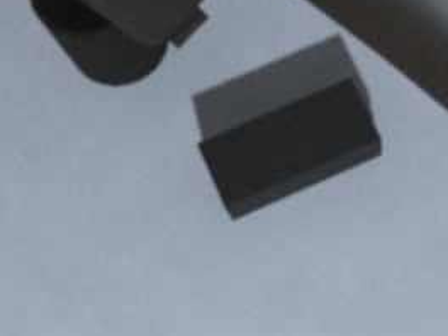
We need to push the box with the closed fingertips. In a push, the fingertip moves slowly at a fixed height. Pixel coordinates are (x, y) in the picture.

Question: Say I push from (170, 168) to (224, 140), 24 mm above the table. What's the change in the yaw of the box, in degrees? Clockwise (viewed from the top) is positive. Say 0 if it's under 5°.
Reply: 8
